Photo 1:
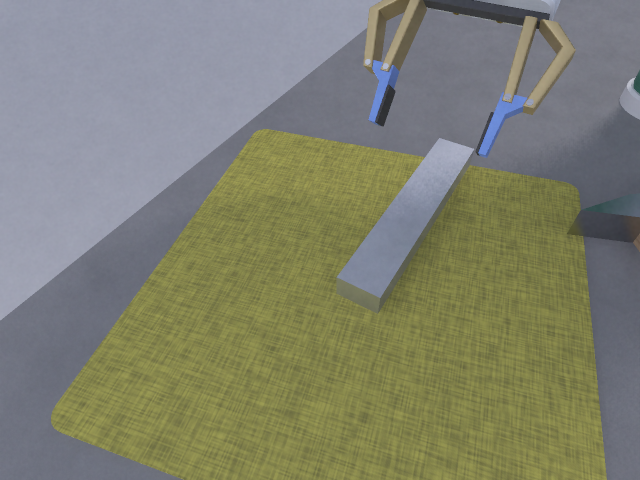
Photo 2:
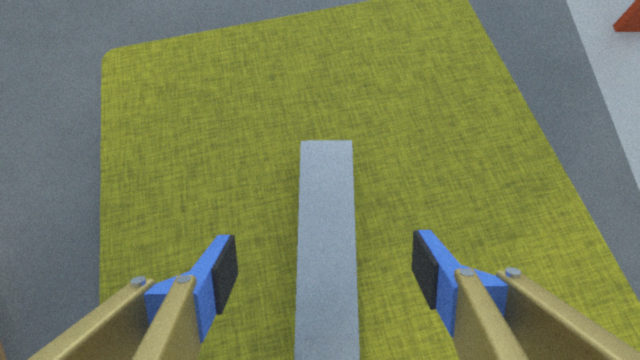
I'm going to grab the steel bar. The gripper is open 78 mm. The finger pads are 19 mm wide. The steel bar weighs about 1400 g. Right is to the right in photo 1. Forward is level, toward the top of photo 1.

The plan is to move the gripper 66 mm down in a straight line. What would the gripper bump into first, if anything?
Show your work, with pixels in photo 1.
Path of the gripper's tip: [426, 138] to [414, 201]
Height above the table: 98 mm to 32 mm
Nothing is in the way.
Answer: Nothing
